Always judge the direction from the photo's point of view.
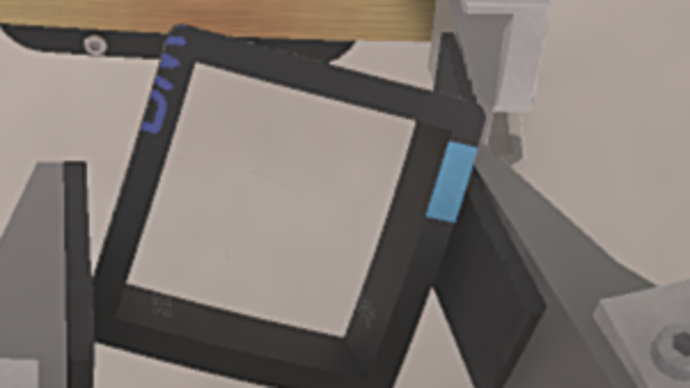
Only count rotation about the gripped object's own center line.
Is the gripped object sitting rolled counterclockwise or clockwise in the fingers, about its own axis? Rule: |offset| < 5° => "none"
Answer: Clockwise
